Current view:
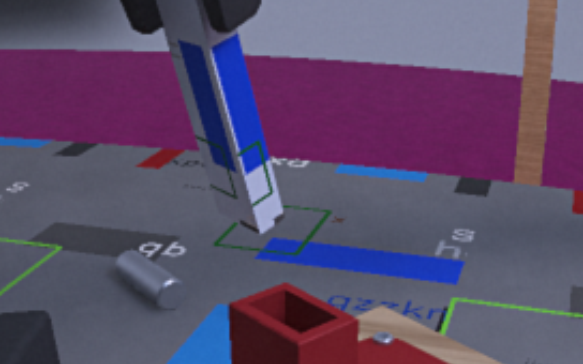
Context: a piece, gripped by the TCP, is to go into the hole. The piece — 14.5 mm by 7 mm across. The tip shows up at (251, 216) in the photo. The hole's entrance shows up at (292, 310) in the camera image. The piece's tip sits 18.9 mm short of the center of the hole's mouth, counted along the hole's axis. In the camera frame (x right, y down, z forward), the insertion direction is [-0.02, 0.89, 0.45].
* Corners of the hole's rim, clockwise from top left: (247, 303), (284, 289), (338, 317), (300, 333)
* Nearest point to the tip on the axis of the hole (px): (291, 230)
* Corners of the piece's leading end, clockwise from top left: (222, 214), (242, 200), (282, 219), (261, 234)
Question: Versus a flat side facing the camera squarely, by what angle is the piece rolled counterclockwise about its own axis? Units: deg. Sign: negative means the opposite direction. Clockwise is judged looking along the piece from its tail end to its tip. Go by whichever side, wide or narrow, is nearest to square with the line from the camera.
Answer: 31.1
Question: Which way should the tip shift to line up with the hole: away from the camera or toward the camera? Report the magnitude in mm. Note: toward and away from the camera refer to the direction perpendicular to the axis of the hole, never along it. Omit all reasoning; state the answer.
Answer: Toward, 8.0 mm
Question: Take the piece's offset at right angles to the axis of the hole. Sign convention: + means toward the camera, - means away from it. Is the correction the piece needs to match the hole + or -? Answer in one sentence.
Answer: The correction is +.
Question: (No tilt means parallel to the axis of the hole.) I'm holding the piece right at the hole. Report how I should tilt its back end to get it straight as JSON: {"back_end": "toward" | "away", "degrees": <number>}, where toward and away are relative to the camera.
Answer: {"back_end": "away", "degrees": 13.6}
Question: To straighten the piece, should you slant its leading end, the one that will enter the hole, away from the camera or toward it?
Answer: toward
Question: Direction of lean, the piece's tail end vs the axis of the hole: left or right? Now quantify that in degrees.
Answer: Left, 11.5 degrees
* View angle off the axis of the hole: 62.3 degrees
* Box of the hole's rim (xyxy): [247, 289, 338, 333]
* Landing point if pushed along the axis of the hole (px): (254, 294)
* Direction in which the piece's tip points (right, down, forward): [0.16, 0.74, 0.65]
